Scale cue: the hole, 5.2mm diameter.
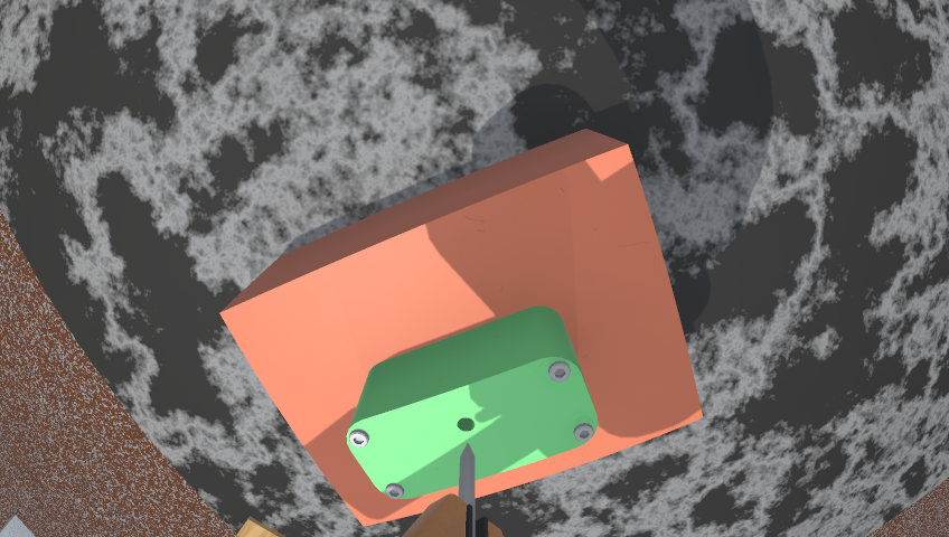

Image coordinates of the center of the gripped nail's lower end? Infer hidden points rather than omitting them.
(467, 443)

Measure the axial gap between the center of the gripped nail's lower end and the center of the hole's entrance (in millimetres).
10.1 mm

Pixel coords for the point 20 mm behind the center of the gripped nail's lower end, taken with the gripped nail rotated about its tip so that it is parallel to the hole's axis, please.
(466, 493)

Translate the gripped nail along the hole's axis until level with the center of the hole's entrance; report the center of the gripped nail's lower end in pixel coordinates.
(468, 422)

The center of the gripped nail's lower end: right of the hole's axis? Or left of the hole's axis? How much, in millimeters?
right, 0.7 mm

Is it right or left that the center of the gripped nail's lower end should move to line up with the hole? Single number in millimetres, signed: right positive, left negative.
-0.7

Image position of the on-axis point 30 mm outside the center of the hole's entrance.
(463, 495)

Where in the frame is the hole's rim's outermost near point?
(466, 417)

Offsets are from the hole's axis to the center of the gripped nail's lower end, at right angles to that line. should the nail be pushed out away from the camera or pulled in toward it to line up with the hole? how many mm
pushed out away from the camera, 0.7 mm

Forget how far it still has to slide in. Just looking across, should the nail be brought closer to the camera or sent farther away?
farther away

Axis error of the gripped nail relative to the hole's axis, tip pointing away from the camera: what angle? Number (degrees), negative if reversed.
0
